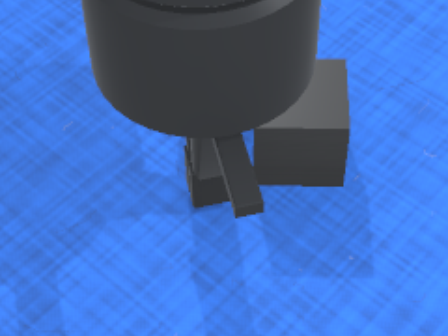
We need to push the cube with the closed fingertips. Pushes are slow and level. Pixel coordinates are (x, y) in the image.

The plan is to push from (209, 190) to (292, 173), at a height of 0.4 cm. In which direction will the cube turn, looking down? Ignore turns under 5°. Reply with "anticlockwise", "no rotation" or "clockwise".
anticlockwise
